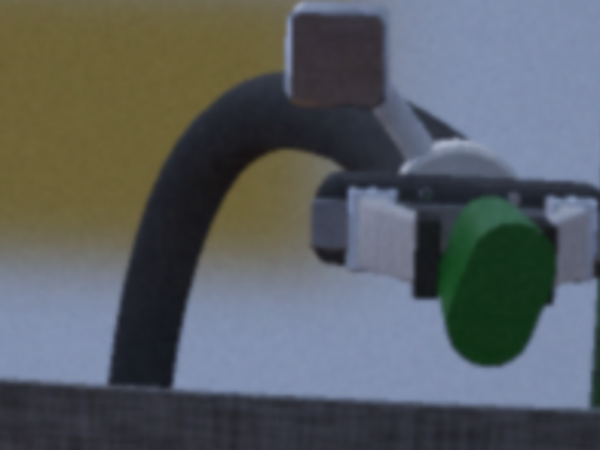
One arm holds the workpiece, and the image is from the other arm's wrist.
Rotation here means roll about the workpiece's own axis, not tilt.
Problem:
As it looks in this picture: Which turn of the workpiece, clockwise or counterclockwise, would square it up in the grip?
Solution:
counterclockwise
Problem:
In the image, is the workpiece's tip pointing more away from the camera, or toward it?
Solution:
toward
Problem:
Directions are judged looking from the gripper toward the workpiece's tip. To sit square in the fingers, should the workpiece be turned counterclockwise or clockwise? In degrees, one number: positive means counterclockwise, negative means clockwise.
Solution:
-18
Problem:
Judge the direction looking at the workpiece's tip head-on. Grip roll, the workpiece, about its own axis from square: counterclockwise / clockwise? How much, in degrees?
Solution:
clockwise, 18°
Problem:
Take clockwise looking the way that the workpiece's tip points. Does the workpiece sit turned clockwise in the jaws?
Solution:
no
